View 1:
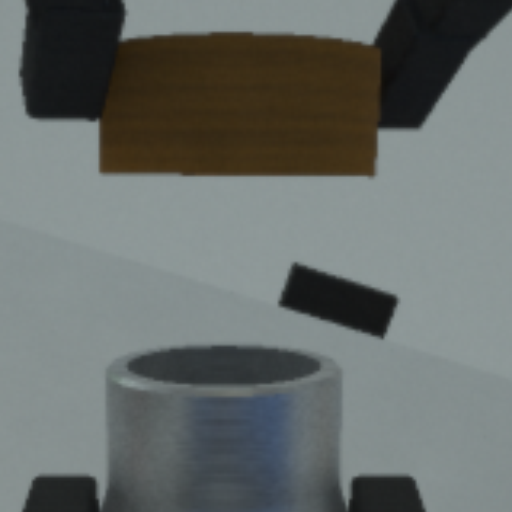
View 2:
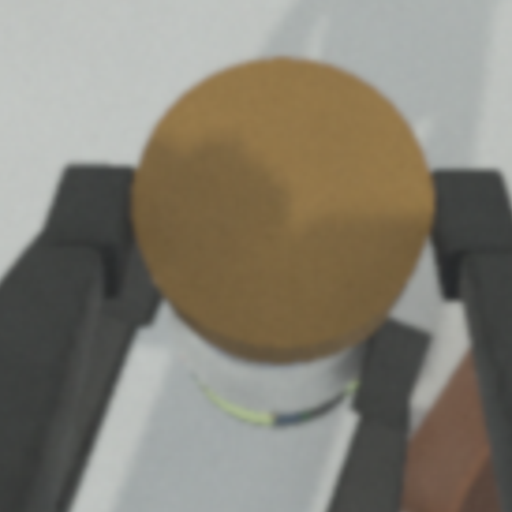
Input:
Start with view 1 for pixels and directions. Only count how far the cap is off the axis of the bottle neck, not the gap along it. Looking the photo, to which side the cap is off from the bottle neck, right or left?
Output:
Right
